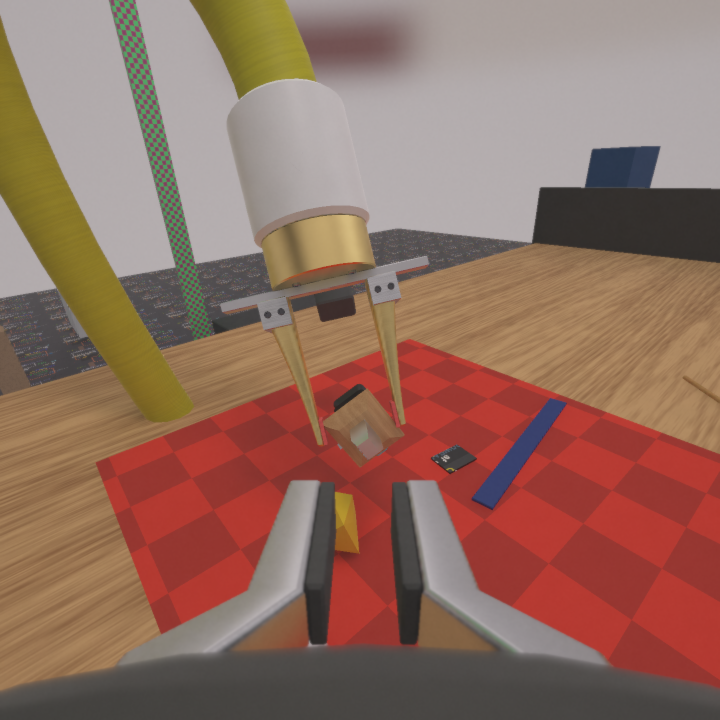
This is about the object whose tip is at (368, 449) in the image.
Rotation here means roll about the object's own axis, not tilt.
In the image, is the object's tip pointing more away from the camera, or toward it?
Toward

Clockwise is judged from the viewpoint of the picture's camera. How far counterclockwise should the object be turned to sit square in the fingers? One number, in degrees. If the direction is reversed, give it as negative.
-25

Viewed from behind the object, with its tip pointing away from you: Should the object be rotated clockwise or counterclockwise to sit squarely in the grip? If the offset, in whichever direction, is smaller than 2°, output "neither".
Counterclockwise

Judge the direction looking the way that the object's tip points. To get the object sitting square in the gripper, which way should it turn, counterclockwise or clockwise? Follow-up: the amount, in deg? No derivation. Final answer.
25° counterclockwise

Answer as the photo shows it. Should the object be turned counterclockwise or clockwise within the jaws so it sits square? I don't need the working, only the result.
Clockwise
